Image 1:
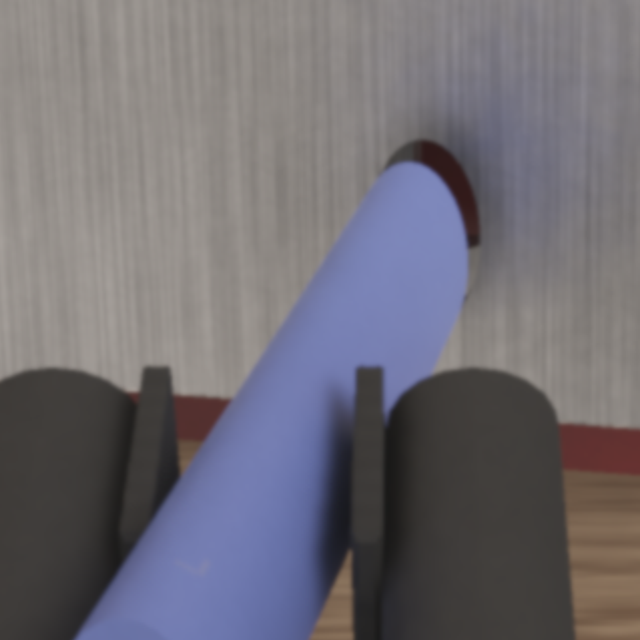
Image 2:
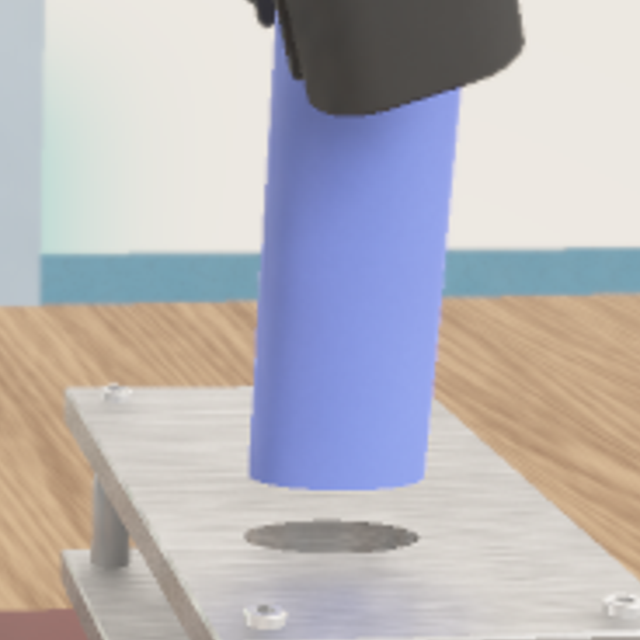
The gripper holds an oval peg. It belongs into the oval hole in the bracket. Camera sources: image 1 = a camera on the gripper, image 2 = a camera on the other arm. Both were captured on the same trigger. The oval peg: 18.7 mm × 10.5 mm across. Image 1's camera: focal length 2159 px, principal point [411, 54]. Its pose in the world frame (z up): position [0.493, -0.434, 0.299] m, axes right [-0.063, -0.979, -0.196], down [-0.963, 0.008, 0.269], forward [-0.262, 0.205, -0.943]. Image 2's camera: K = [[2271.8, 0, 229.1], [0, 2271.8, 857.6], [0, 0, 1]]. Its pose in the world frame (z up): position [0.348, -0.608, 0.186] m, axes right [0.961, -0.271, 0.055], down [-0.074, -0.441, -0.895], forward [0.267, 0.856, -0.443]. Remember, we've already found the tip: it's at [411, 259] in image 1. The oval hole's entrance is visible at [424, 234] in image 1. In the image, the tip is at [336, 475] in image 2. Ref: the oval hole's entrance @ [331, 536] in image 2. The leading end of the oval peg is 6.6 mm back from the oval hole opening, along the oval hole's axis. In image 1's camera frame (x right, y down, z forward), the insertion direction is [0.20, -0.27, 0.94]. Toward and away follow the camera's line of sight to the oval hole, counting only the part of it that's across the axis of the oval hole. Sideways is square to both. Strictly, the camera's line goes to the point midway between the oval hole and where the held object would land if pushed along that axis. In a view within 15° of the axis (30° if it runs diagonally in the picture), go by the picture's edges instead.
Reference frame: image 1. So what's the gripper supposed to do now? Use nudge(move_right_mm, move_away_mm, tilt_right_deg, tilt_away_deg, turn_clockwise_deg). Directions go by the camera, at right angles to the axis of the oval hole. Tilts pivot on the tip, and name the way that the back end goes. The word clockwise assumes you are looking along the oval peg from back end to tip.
nudge(0.0, 0.0, 0, 0, 0)
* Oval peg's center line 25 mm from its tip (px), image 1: [350, 370]
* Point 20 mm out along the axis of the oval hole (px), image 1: [380, 316]
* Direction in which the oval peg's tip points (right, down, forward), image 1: [0.20, -0.27, 0.94]
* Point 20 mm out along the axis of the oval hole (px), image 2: [346, 345]
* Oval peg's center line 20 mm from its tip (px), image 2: [351, 279]
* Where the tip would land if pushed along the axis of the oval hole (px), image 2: [331, 536]
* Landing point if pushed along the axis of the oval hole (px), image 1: [424, 234]
